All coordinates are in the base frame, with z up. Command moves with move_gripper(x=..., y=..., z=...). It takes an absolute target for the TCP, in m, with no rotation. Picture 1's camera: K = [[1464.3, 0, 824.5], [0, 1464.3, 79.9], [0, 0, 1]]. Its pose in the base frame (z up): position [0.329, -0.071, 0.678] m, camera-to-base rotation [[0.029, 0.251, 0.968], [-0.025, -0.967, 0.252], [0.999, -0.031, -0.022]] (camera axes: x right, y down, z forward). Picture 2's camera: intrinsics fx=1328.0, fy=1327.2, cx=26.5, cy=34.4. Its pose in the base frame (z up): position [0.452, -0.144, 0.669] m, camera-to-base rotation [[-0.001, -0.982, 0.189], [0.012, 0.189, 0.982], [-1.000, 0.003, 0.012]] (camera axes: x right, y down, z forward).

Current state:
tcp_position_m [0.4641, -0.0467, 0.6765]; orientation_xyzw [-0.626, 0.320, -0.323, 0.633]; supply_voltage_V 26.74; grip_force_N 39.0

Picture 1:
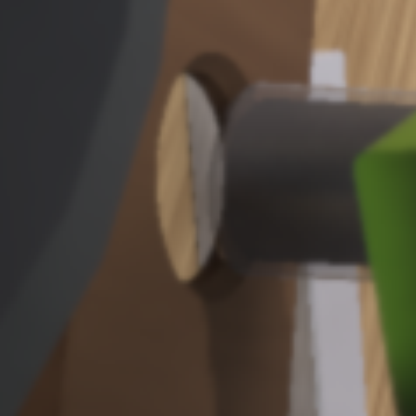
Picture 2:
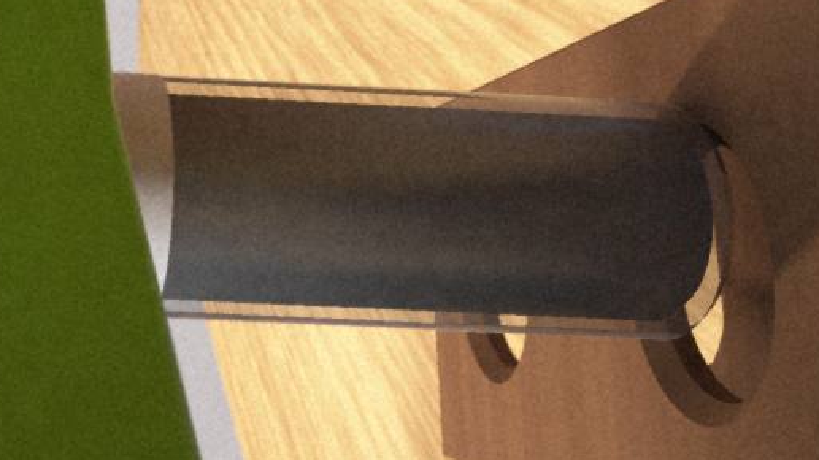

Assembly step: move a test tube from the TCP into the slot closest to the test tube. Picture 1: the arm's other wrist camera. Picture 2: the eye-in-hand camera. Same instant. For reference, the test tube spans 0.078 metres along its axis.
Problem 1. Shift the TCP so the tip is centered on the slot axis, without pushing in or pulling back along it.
move_gripper(x=0.4604, y=-0.0472, z=0.6765)
